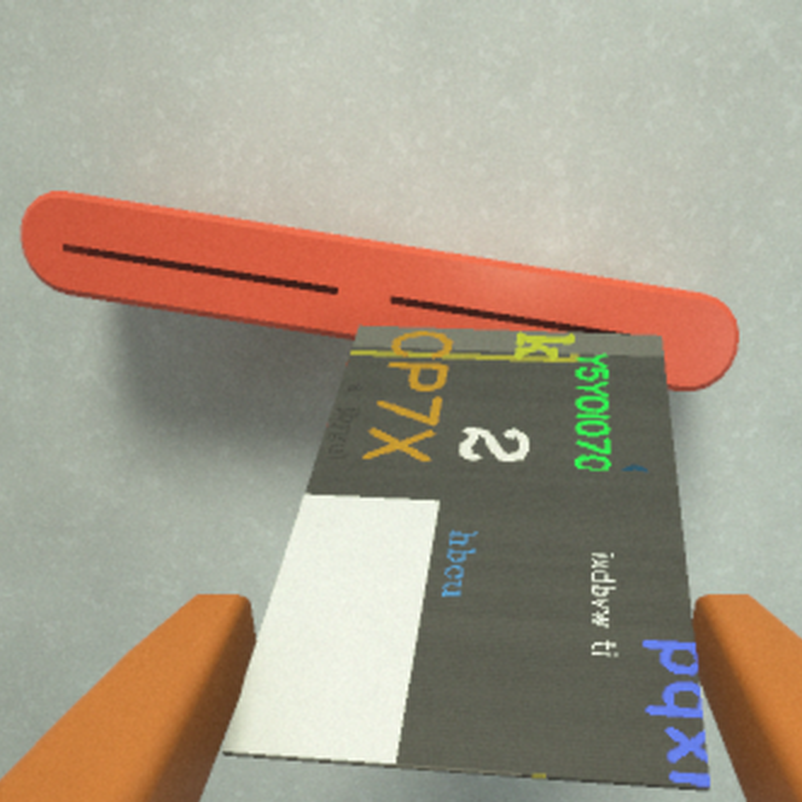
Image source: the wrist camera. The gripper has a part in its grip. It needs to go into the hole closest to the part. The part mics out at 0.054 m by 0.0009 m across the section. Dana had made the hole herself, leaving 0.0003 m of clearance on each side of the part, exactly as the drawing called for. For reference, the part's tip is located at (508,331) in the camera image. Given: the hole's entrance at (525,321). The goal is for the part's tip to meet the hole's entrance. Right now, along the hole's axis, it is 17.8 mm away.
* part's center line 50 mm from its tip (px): (486,534)
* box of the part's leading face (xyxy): [367, 325, 654, 338]
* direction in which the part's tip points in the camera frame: [0.09, -0.76, 0.65]
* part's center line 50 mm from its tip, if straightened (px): (509,365)
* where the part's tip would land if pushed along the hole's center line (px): (508,324)
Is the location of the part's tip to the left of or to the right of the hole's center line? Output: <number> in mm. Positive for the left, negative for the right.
3
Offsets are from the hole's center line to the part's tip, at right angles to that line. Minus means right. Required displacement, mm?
-3 mm
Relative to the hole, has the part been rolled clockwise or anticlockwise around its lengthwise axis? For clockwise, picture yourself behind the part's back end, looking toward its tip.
anticlockwise
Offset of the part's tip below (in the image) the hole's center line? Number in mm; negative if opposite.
1
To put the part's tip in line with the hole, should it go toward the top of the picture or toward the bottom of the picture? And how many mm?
up, 1 mm
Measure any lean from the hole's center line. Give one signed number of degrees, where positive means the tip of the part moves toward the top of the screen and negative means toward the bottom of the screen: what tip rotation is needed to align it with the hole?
-28
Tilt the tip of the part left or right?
Left
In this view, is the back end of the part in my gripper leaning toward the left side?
Yes
